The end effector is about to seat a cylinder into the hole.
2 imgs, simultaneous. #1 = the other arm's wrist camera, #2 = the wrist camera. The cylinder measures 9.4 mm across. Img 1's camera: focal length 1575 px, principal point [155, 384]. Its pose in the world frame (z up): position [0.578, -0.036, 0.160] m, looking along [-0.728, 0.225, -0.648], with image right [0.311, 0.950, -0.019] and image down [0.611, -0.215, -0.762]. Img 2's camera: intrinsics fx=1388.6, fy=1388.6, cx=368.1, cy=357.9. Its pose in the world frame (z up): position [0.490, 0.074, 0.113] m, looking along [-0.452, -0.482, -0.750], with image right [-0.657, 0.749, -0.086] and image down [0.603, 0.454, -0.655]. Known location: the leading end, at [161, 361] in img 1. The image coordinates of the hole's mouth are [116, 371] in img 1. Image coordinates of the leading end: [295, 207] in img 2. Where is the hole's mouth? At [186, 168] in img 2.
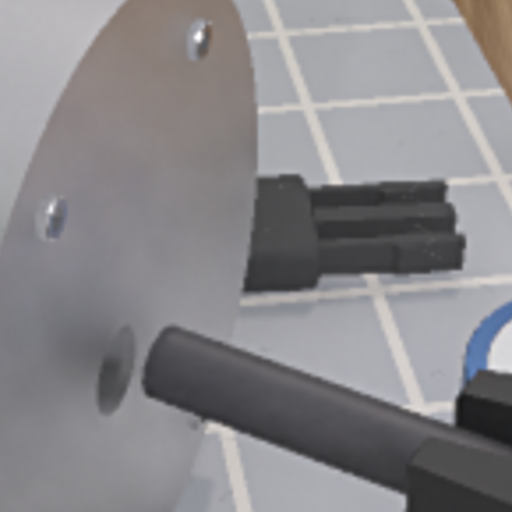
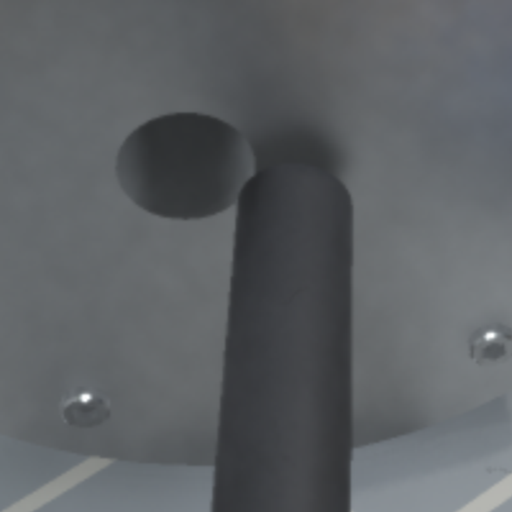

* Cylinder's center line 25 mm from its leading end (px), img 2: [283, 454]
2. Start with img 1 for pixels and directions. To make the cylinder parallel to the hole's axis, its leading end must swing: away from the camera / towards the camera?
Towards
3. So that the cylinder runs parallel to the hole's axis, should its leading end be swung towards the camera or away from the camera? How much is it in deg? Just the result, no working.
Towards, 5°
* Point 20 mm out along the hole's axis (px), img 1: [275, 414]
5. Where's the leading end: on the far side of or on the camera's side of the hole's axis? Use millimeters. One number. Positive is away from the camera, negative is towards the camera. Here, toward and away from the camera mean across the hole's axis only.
8.7
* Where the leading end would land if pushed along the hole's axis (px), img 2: [292, 189]
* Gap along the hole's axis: 2.2 mm
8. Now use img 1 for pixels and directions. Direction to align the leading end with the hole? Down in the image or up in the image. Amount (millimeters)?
Down, 2.6 mm
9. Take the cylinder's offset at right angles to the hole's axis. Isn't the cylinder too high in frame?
Yes
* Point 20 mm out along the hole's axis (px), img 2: [196, 351]
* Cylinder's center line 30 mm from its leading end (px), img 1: [385, 444]
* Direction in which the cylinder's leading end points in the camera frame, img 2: [0.00, -0.76, 0.65]
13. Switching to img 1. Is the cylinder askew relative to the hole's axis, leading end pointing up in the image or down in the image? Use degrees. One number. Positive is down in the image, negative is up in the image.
-5
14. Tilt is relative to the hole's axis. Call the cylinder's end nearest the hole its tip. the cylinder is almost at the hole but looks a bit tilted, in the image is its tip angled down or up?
its tip is angled up.
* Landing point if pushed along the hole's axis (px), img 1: [145, 357]
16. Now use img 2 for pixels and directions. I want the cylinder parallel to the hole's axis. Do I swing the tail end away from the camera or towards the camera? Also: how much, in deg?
Towards, 1°
